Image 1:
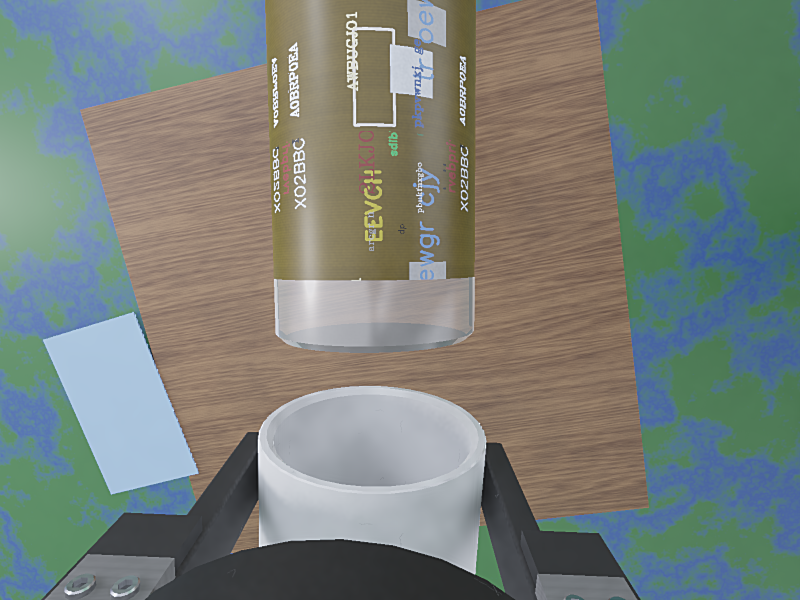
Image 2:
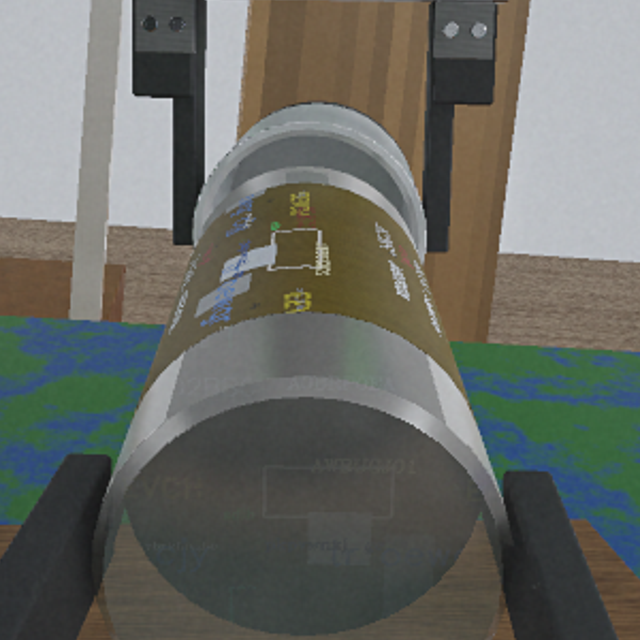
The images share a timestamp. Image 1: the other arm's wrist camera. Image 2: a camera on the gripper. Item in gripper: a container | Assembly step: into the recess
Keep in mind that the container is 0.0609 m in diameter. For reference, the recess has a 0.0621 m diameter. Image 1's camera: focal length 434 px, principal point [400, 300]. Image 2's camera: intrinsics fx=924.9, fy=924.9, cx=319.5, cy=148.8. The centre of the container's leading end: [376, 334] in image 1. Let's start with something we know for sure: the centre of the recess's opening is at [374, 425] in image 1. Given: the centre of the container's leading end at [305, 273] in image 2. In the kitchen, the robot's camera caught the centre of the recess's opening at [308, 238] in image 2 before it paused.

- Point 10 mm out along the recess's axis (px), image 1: [375, 396]
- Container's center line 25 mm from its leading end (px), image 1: [375, 254]
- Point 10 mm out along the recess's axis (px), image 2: [307, 246]
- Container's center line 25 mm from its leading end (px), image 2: [304, 310]
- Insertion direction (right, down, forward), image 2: [0.04, -0.14, 0.99]
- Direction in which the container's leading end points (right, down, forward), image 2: [-0.01, -0.23, 0.97]
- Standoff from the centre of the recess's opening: 29.4 mm
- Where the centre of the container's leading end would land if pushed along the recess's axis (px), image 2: [310, 246]
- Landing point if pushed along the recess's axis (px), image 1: [372, 421]
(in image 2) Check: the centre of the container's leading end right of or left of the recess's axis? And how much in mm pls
0.5 mm right
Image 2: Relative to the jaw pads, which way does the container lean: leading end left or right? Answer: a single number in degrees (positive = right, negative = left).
-3
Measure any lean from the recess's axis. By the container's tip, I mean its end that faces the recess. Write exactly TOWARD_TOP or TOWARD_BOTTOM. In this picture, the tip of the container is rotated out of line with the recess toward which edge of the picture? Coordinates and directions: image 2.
TOWARD_TOP
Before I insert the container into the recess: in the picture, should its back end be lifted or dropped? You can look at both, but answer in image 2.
Lifted
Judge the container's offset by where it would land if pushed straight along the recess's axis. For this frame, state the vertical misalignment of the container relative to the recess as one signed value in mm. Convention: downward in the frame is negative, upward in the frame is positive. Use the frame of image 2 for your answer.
-2.7 mm
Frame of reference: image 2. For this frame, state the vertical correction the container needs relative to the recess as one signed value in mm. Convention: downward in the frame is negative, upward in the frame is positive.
+2.7 mm
